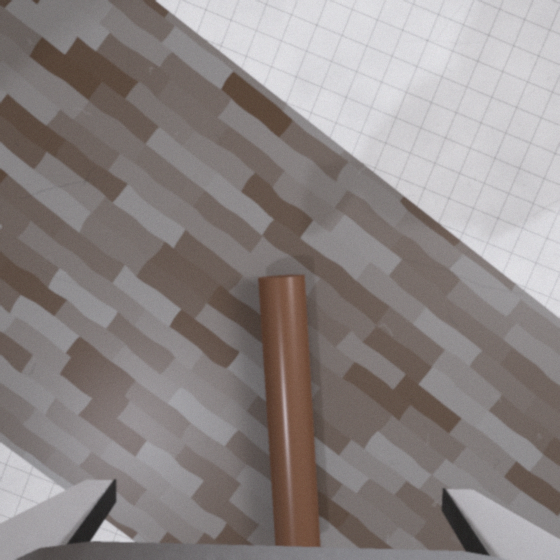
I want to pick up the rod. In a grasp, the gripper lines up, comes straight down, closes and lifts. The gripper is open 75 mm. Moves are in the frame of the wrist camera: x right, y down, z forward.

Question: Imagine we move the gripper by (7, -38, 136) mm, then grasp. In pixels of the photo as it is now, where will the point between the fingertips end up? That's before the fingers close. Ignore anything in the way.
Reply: (293, 302)

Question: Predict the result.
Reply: It's held firmly, and lifts cleanly.

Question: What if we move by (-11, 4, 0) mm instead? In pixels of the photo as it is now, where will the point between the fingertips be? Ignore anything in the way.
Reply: (233, 510)

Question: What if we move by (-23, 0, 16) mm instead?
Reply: (191, 468)

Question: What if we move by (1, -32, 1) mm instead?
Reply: (283, 354)

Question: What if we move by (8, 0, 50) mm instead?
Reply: (303, 429)
